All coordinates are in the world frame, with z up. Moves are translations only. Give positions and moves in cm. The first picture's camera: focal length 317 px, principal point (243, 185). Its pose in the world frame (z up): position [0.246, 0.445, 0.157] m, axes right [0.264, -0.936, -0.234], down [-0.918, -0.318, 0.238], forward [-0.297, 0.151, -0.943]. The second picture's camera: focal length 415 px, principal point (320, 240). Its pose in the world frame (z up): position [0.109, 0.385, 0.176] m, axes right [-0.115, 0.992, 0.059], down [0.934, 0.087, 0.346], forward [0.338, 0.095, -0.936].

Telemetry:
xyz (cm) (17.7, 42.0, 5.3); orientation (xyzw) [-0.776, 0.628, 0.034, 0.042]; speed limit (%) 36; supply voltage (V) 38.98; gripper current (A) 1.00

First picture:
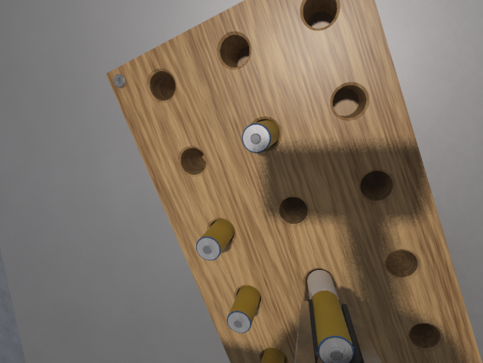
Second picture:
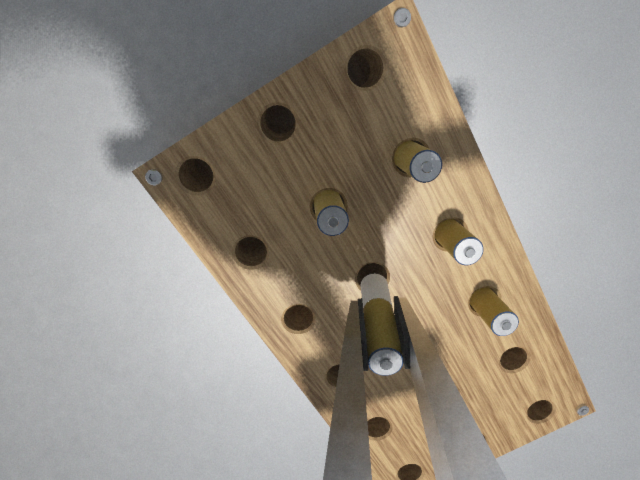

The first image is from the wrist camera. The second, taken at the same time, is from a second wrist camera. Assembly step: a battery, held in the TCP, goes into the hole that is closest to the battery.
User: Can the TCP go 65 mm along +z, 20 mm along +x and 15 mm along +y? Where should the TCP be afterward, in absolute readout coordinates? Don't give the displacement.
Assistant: (19.7, 43.5, 11.8)
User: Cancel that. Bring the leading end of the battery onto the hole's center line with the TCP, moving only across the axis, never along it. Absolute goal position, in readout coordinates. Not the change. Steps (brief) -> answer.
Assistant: Now at (17.7, 42.0, 5.3)
Move by (-0.2, -0.1, 0.0)
x: 17.7 - 0.2 = 17.5
y: 42.0 - 0.1 = 41.9
z: 5.3 + 0.0 = 5.3
=> (17.5, 41.9, 5.3)
